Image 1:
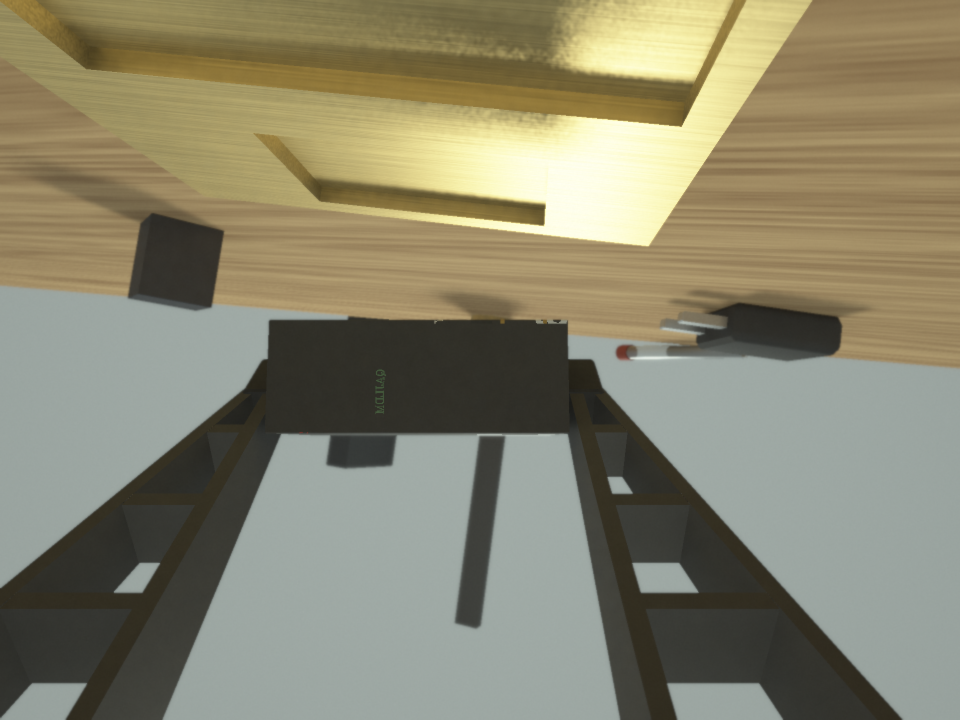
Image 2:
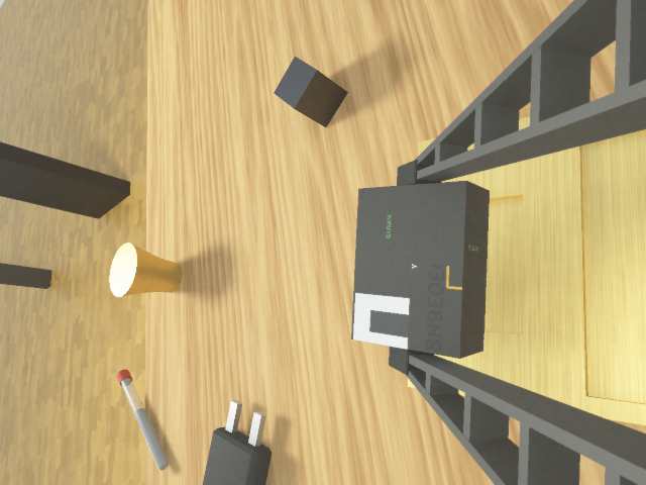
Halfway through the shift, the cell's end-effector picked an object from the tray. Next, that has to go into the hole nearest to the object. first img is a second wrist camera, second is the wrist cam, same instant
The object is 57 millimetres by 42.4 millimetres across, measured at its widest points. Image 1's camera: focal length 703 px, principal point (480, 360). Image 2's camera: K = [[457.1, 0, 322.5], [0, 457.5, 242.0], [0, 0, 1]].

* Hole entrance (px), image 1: (416, 185)
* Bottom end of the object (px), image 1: (426, 336)
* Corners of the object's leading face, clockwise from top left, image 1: (268, 319), (567, 319), (546, 348), (319, 348)
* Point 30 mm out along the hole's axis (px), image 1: (397, 318)
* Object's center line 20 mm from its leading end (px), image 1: (425, 427)
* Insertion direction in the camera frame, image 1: [0.13, -0.99, 0.07]
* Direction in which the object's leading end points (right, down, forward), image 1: [0.00, -0.99, 0.12]
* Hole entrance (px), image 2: (471, 264)
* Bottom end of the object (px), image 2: (431, 267)
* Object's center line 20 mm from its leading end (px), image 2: (406, 266)
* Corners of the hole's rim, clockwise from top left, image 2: (429, 206), (523, 194), (523, 334), (424, 328)
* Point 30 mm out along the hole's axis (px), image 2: (440, 251)
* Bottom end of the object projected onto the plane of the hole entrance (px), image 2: (467, 279)
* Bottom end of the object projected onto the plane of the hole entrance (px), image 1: (446, 191)

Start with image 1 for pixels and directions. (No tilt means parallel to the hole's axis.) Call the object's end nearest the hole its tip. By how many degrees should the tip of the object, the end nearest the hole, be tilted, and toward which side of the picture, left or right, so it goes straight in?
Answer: 7° to the right

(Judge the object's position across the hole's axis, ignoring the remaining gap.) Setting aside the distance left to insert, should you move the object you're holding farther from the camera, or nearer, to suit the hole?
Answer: Nearer

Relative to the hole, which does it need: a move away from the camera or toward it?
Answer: toward

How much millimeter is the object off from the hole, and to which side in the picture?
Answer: 6.8 mm to the right

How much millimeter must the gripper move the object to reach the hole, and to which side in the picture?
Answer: 6.8 mm to the left

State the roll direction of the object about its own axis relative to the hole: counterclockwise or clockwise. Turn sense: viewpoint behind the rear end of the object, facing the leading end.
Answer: Clockwise

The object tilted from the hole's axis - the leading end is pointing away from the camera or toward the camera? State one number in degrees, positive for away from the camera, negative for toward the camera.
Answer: 3

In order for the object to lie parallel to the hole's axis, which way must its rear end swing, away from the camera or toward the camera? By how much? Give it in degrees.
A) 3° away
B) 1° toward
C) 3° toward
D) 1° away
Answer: A
